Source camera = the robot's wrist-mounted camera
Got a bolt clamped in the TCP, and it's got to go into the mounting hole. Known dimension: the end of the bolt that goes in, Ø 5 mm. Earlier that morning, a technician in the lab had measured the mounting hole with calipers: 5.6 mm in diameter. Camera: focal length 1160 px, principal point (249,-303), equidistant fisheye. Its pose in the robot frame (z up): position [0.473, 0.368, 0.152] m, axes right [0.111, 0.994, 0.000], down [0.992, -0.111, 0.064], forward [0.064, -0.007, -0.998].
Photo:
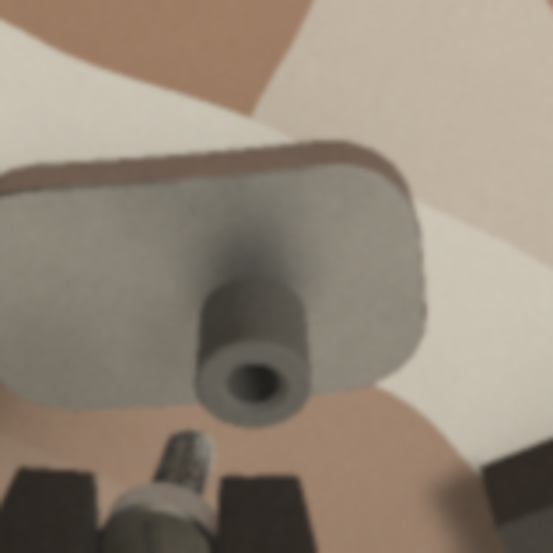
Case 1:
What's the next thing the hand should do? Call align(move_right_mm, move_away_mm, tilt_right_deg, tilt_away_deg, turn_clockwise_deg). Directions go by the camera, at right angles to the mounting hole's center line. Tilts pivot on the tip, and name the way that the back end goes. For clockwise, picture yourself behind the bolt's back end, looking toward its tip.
align(5.9, 0.0, 5, 16, 0)
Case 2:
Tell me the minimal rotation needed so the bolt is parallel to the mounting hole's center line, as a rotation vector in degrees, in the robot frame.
[-3, 17, 0]
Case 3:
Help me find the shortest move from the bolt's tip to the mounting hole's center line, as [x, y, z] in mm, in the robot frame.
[0.8, 5.9, 0.0]
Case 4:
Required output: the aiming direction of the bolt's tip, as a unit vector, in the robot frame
[0.29, 0.05, -0.96]
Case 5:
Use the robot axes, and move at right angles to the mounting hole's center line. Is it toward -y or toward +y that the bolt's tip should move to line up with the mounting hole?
+y
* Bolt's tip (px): (190,449)
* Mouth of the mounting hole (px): (253,388)
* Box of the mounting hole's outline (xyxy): [226, 367, 280, 408]
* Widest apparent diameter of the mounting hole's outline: 55 px
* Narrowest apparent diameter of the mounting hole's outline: 41 px
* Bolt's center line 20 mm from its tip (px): (158,545)
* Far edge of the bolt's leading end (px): (189,471)
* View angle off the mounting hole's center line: 38°
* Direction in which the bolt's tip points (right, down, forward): [0.08, 0.22, 0.97]
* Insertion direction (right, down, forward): [0.00, -0.06, 1.00]
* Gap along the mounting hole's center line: 10.5 mm
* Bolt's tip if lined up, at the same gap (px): (253,451)
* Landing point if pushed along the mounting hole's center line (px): (195,386)
